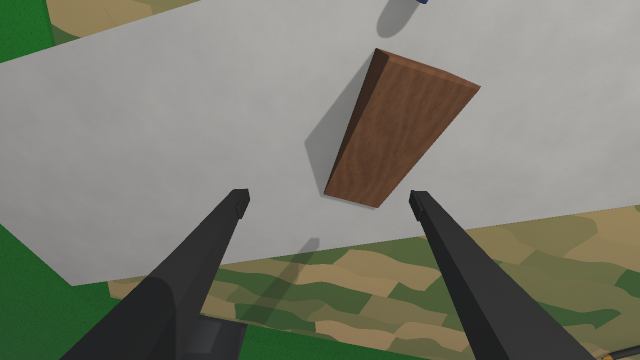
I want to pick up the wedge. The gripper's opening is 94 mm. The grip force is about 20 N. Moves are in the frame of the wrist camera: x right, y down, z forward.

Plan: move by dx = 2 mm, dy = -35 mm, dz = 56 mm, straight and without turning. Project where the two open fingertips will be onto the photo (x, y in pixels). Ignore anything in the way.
(271, 147) and (387, 148)

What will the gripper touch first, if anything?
The wedge

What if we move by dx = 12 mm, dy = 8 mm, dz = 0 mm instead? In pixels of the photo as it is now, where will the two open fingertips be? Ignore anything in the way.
(269, 207) and (430, 209)

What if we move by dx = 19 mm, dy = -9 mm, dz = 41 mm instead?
(289, 178) and (415, 179)

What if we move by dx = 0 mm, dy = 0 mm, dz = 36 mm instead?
(262, 191) and (392, 192)
